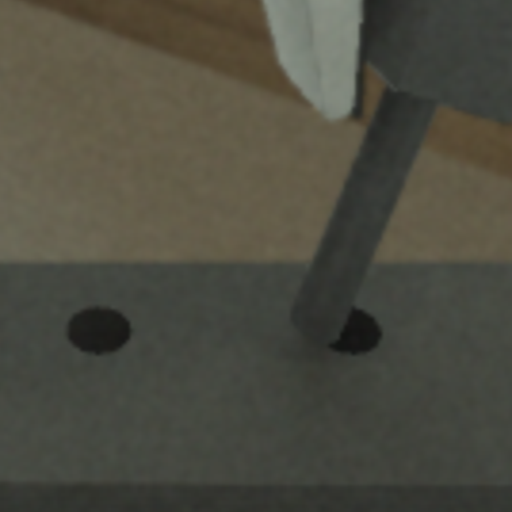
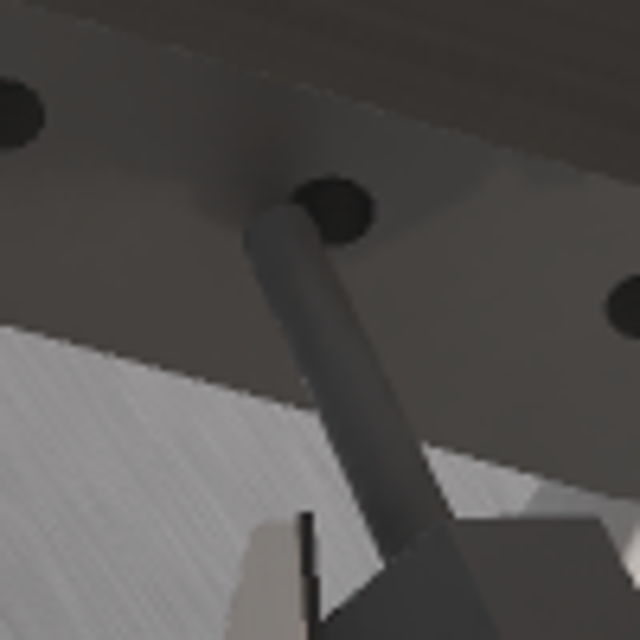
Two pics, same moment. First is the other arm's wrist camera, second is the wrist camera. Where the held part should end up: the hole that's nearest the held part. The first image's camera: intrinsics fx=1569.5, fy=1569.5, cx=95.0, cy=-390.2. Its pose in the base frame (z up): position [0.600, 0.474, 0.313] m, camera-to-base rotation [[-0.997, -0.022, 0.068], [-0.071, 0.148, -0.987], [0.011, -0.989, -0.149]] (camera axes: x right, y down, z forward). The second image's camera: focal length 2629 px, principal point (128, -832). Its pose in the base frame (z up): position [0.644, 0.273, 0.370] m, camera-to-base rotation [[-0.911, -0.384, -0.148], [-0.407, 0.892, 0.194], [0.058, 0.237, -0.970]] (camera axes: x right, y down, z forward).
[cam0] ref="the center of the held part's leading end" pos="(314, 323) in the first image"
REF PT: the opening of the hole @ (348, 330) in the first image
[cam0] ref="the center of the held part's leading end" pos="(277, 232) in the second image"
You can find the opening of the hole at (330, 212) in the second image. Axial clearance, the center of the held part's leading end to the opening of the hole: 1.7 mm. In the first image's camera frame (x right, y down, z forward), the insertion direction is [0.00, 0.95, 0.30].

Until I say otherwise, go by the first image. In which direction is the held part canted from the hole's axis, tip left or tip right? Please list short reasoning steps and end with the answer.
Tip at (314, 323)
30 mm back along its center line: (449, 7)
If it were straight, that would be at (331, 1)
The difference has a component of 119.2 px right
At about 13.34 px/mm, that's 119.2 / 13.34 = 8.9 mm
Its rear end leans asin(8.9 / 30) = 17° that way, so its tip points left
Answer: left
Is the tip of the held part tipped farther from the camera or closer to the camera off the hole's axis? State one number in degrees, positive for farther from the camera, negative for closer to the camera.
-6
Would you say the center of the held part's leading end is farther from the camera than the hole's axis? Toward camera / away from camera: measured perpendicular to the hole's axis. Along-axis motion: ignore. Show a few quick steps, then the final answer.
The first image: tip at (314, 323), hole at (348, 330)
The second image: tip at (277, 232), hole at (330, 212)
Let g be the gap along the axis, d the offset away from the first image's camera, and s the offset to the right in the first image
s ≈ -2.8 mm
In the first image it looks 0.2 mm out along the axis: 0.75 g + 0.67 d + 0.01 s = 0.2
In the second image it looks 0.9 mm out along the axis: 0.69 g - 0.58 d + 0.42 s = 0.9
Solving: g = 1.7 mm, d = -1.6 mm
Answer: no
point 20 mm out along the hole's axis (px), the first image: (361, 123)
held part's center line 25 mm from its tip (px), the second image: (451, 611)
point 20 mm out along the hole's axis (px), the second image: (354, 498)
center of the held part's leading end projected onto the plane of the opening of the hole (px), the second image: (275, 211)
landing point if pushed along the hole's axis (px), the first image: (313, 339)
